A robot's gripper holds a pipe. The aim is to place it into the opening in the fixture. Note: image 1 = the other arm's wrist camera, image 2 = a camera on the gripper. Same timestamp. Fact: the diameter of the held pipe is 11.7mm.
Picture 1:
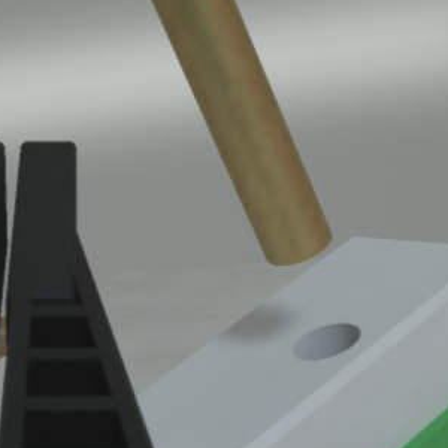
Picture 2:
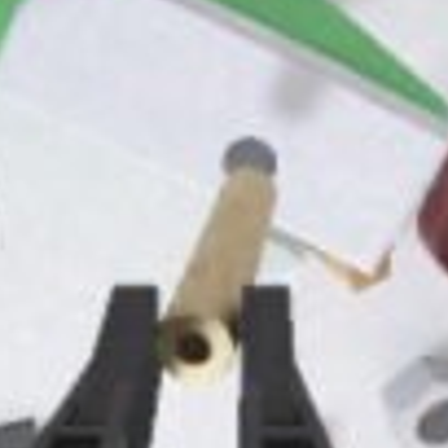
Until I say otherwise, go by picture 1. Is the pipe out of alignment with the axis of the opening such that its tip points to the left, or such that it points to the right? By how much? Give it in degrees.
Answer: 3 deg right

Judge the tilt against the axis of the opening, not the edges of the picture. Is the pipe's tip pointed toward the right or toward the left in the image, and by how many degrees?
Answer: Toward the right, 3°

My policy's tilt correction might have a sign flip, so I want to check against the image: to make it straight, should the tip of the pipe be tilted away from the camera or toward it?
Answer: The tip should be tilted toward the camera.

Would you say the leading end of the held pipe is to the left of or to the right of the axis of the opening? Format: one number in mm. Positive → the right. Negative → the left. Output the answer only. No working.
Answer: 1.1

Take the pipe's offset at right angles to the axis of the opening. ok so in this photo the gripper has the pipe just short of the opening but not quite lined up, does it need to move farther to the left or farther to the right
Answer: farther to the left

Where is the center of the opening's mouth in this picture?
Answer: [326, 341]

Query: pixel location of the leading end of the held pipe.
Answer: [298, 246]

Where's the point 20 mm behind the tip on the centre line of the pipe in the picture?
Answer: [254, 143]

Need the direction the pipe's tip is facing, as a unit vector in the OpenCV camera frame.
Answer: [0.42, 0.83, 0.36]

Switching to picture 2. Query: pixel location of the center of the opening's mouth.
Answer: [249, 163]

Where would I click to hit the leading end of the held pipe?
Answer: [249, 194]

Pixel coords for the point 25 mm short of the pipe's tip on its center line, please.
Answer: [235, 234]

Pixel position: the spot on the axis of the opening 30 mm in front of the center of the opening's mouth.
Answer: [249, 207]

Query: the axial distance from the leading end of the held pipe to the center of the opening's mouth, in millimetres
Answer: 18.4

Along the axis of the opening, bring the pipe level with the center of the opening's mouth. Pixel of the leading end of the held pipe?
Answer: [249, 168]

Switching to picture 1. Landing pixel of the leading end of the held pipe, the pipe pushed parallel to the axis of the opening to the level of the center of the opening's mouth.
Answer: [332, 340]

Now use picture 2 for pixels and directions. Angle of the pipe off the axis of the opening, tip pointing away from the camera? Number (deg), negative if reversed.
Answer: 1

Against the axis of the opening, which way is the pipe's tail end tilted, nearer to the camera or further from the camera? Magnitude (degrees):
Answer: 1 deg nearer

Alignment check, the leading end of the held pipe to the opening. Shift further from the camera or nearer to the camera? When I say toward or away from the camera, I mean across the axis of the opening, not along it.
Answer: Nearer

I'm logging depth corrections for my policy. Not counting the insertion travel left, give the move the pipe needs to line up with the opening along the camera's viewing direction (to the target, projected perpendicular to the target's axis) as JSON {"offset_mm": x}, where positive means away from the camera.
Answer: {"offset_mm": -1.2}
